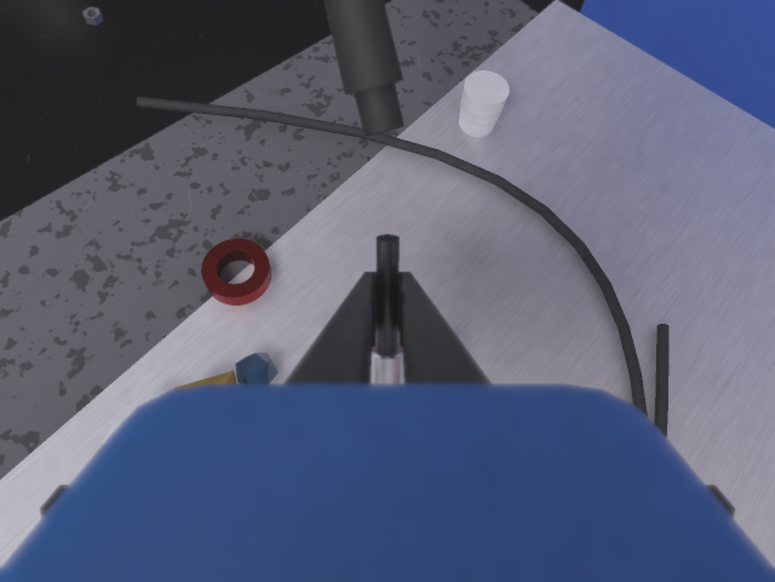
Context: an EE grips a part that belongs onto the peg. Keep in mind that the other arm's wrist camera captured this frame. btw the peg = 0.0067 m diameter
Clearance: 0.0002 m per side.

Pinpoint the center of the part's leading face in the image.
[384, 131]

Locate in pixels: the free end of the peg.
[387, 238]

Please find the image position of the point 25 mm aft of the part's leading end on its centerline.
[360, 29]

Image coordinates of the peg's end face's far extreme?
[387, 234]

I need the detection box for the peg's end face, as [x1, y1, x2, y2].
[376, 234, 399, 241]

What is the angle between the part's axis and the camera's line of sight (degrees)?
87°

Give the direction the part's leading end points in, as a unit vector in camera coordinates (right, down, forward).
[0.24, 0.92, 0.32]

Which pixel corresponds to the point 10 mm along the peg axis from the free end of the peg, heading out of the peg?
[388, 203]

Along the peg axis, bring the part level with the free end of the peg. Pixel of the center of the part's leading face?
[384, 238]

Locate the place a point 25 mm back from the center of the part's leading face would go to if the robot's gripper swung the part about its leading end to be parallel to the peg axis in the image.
[384, 25]

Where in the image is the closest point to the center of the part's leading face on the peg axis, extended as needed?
[388, 130]

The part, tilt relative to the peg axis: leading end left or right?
Right

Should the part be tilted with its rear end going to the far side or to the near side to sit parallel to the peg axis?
Near side

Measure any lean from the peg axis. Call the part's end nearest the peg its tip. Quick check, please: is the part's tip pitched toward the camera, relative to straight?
Yes
